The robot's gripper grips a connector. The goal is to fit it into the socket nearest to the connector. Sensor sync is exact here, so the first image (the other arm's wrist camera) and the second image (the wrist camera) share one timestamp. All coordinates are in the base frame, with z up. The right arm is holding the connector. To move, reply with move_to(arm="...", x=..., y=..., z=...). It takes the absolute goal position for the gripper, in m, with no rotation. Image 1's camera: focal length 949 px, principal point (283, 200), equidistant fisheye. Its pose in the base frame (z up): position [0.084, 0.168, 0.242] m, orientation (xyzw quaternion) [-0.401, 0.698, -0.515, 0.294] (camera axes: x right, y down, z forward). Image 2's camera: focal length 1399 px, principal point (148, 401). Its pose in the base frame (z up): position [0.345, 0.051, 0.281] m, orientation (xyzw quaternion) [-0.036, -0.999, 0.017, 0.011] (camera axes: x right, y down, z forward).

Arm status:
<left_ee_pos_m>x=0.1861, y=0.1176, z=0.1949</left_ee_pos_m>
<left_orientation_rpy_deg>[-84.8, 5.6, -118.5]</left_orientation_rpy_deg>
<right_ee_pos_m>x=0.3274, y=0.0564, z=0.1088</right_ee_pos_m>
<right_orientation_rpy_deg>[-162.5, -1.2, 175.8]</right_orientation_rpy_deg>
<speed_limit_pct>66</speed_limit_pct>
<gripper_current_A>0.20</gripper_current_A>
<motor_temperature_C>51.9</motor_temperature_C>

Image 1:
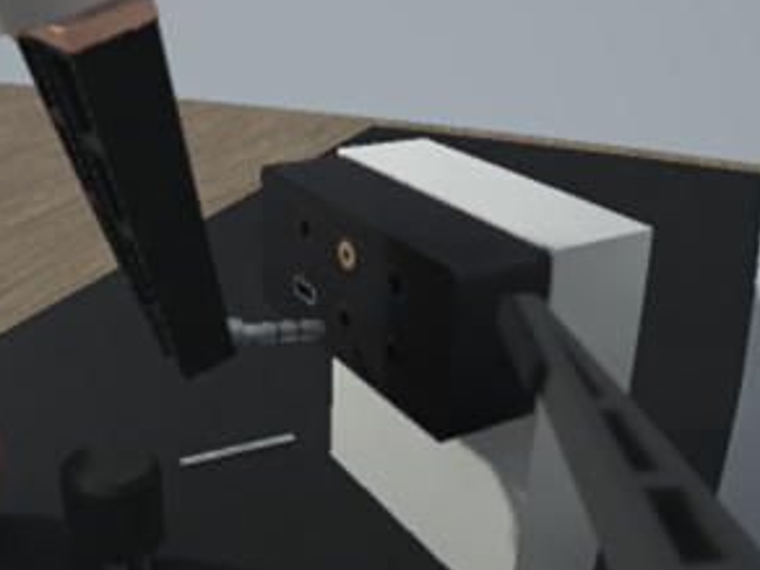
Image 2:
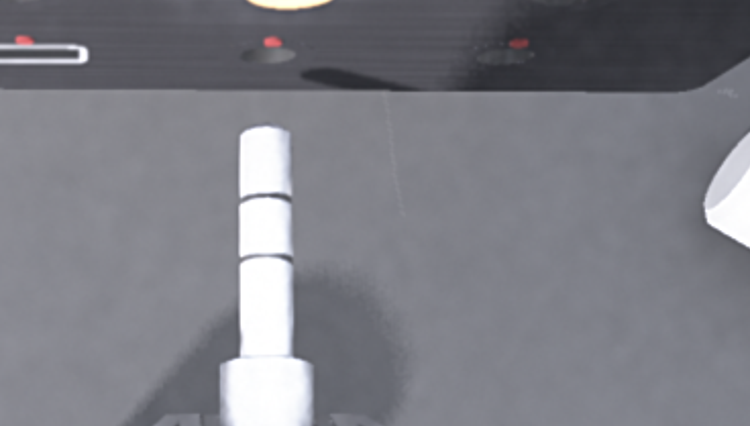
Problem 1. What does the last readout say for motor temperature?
51.9 C
